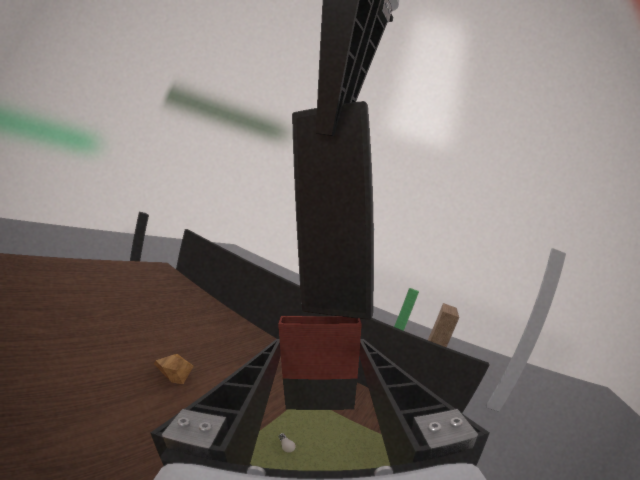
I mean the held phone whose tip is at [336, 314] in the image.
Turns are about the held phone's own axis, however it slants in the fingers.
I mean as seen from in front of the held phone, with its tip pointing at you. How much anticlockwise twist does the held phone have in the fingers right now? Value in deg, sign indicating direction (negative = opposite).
-6

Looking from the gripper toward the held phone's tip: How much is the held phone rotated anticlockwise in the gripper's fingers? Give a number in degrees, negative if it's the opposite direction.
+6

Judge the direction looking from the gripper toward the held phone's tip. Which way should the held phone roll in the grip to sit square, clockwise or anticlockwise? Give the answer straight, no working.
clockwise

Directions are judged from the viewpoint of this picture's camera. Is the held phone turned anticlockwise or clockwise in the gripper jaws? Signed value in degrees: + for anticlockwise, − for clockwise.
+6
